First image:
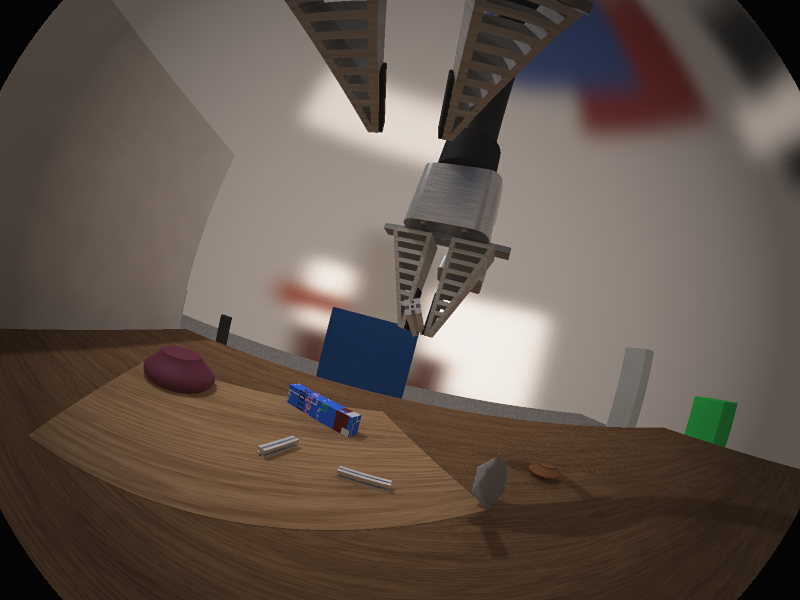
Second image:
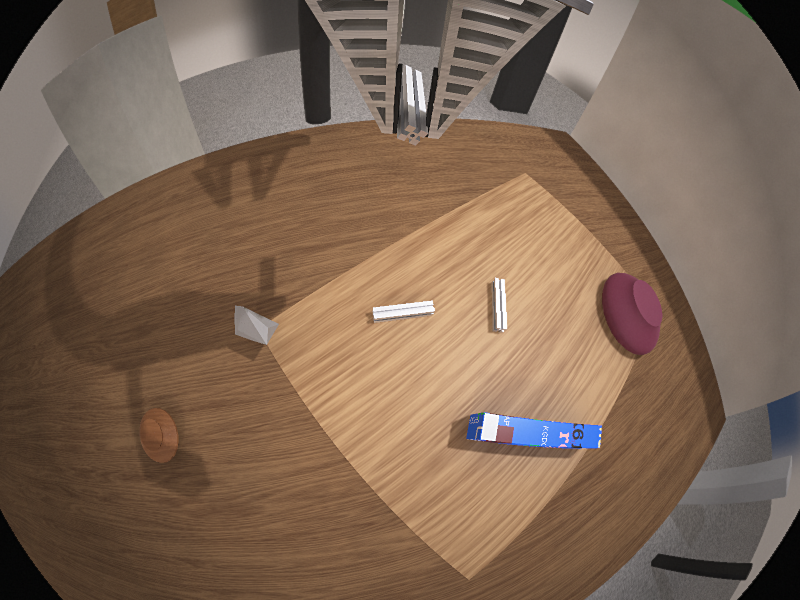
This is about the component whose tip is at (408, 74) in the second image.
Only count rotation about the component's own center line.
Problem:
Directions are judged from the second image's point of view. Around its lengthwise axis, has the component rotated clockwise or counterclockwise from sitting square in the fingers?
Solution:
Clockwise
